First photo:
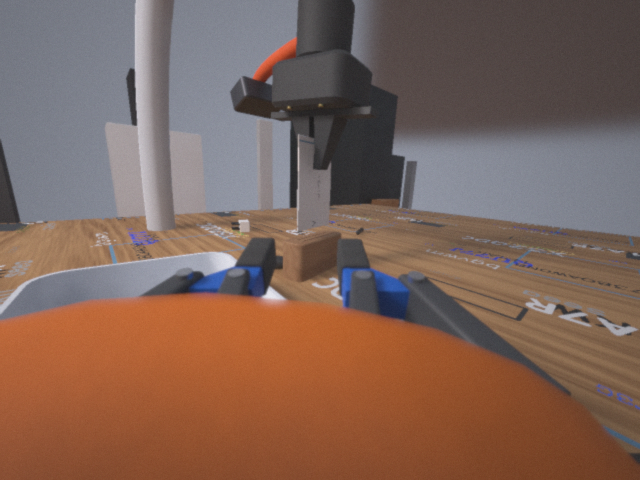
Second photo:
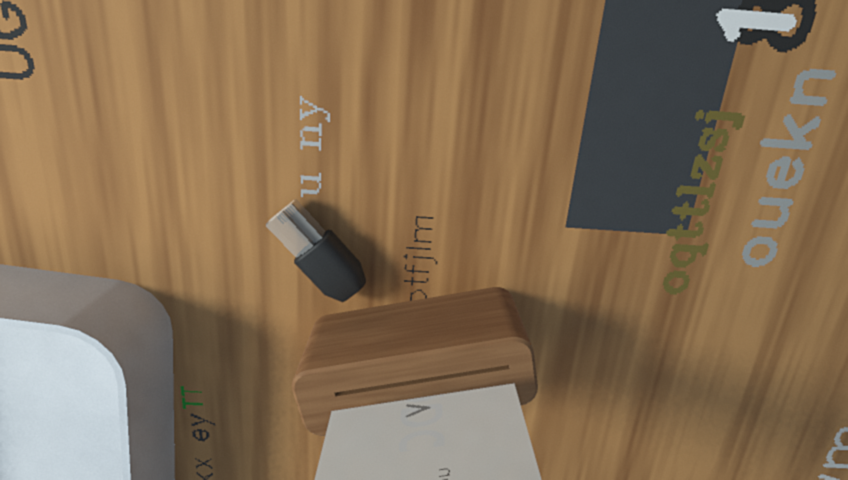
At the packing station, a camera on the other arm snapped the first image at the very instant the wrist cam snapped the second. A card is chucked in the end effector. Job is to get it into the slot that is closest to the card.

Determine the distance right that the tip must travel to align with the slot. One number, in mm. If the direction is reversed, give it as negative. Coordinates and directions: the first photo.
-0.2

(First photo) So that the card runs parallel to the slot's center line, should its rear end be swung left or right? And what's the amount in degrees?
Right, 0.3 degrees

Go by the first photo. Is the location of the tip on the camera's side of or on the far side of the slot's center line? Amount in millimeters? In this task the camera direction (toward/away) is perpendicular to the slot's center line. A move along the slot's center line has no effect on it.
0.0 mm
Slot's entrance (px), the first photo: (313, 235)
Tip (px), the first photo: (314, 227)
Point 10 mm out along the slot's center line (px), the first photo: (314, 226)
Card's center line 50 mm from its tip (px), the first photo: (315, 177)
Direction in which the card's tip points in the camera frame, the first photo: [-0.03, 0.97, 0.24]
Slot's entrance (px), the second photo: (421, 380)
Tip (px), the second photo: (422, 398)
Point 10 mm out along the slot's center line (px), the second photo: (421, 401)
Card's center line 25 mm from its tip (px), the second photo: (422, 463)
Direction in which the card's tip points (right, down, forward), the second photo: [-0.01, -0.34, 0.94]
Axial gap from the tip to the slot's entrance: 8.3 mm
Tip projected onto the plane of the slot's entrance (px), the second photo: (422, 381)
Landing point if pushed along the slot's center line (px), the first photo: (314, 235)
